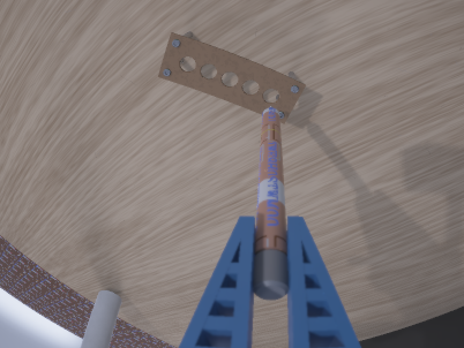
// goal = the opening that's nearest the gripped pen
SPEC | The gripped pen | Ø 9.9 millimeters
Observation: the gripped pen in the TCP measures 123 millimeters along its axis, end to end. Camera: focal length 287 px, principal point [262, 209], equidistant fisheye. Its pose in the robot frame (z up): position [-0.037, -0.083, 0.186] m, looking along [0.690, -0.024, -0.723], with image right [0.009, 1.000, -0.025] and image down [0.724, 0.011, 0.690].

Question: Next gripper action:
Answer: It's lined up and straight, so guide it straight in.
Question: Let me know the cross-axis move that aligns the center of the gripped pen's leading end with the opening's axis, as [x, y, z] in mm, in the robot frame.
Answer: [0.4, 0.2, 0.0]
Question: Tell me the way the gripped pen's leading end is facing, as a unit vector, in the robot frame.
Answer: [0.01, 0.00, -1.00]
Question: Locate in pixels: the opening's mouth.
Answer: [271, 96]
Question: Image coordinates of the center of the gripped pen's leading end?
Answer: [270, 106]
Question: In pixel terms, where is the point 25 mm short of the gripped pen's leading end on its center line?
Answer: [271, 124]
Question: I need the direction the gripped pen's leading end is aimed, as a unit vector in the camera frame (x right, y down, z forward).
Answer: [0.02, -0.69, 0.73]
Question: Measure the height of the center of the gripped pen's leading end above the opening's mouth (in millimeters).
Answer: 18.8
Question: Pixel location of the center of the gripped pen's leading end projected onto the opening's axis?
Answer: [271, 107]
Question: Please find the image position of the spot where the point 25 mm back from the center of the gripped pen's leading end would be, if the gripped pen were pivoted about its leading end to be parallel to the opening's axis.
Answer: [271, 125]
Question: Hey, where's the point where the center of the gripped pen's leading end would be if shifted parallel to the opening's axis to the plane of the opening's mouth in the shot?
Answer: [270, 95]
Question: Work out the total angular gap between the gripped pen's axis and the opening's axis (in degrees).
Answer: 0
